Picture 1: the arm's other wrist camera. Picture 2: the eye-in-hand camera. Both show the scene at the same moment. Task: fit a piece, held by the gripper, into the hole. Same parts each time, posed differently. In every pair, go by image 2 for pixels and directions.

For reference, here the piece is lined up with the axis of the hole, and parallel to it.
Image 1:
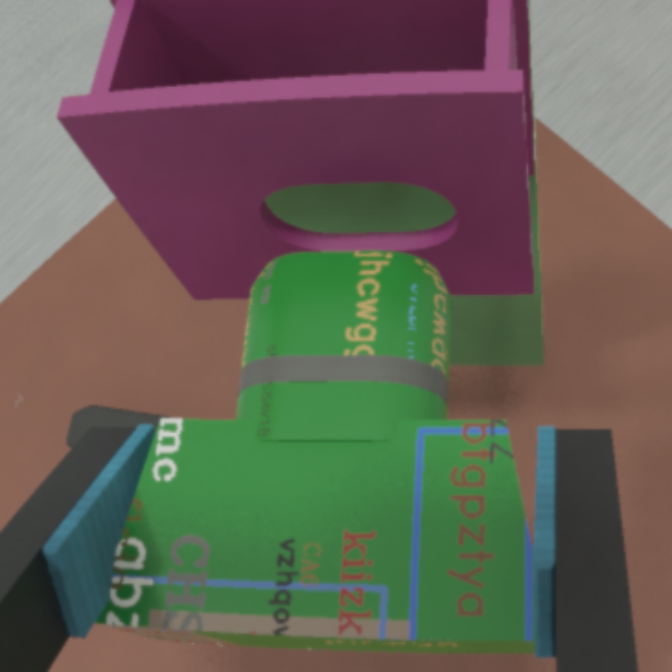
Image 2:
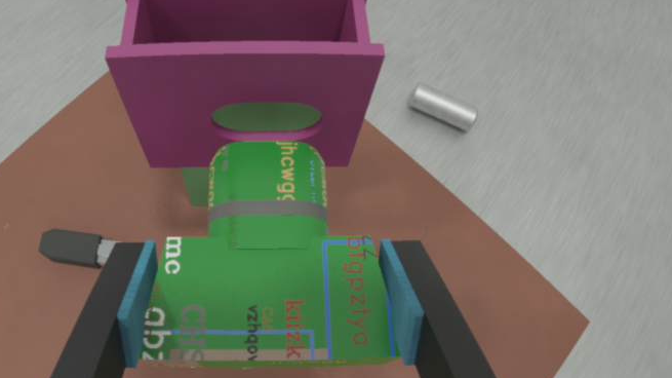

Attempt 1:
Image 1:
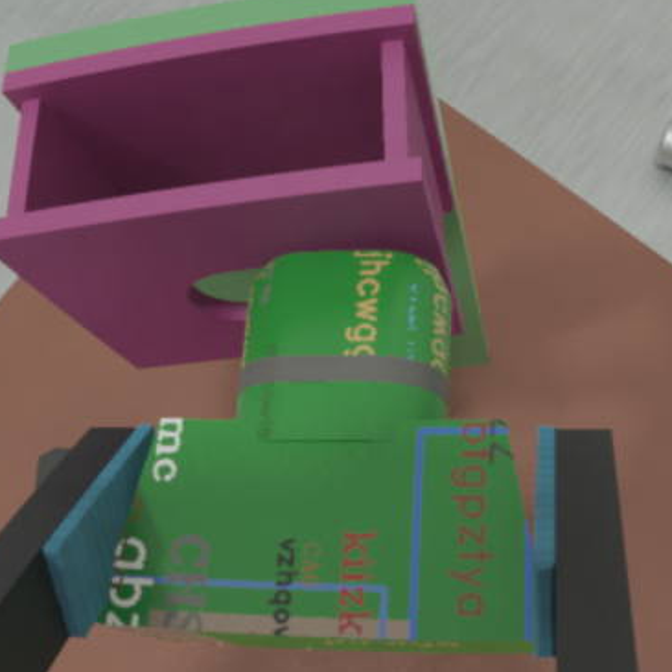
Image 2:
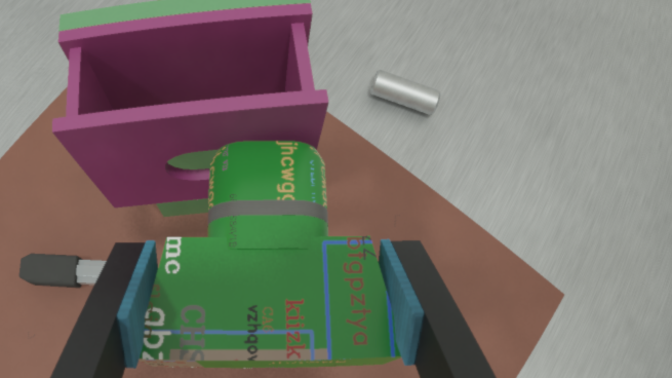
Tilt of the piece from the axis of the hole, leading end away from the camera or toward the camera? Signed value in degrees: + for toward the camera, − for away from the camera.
-4
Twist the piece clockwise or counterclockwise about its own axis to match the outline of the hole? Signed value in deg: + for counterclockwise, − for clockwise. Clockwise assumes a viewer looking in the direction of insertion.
0
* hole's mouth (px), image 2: (220, 164)
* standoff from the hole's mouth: 1.7 mm

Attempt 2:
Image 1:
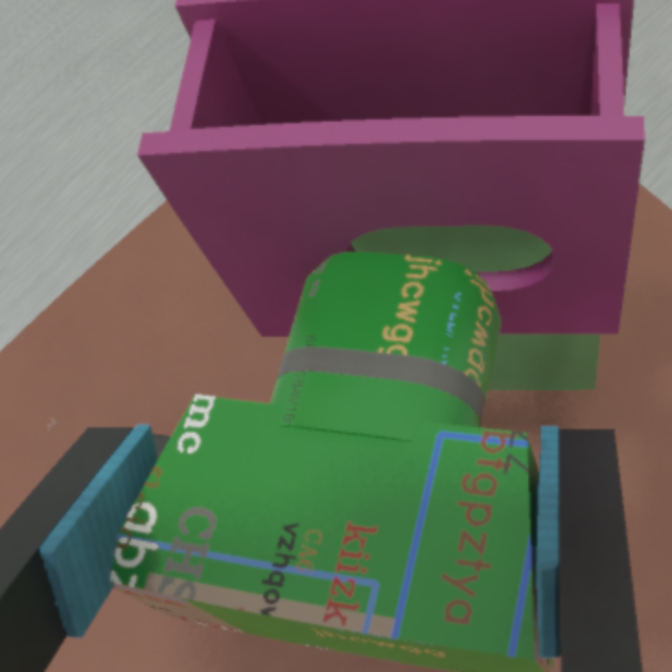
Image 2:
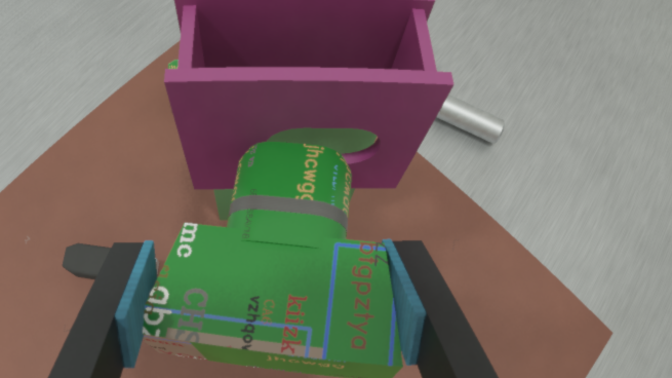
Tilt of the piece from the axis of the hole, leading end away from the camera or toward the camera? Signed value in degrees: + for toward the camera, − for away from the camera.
-6
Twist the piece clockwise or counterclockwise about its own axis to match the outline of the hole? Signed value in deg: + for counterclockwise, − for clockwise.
-6
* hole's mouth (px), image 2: (322, 147)
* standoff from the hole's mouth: 2.4 mm

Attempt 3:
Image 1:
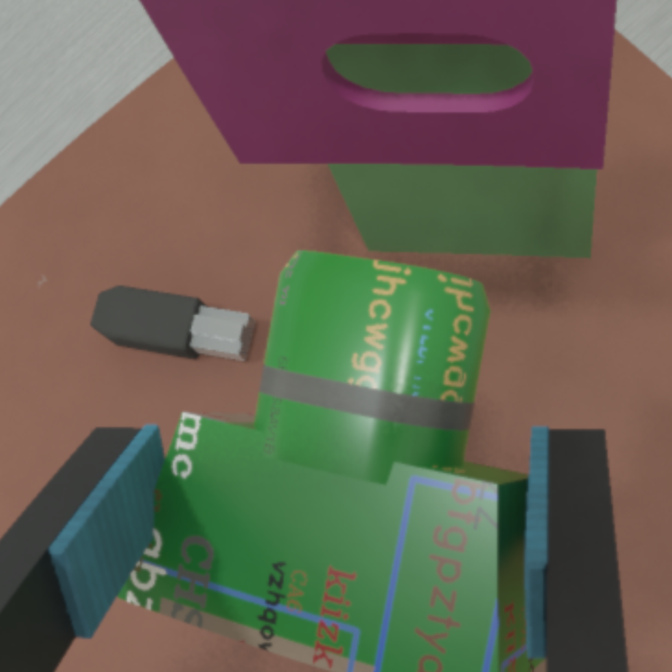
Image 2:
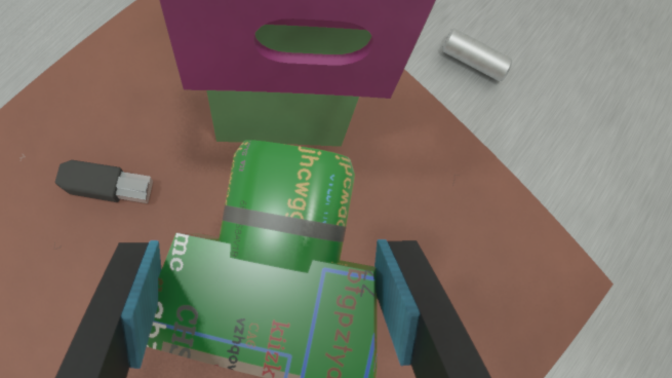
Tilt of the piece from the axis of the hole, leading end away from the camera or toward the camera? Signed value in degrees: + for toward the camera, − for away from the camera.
15
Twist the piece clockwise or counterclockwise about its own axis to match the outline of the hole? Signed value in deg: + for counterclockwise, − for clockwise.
-12
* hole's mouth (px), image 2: (313, 43)
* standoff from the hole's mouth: 27.2 mm
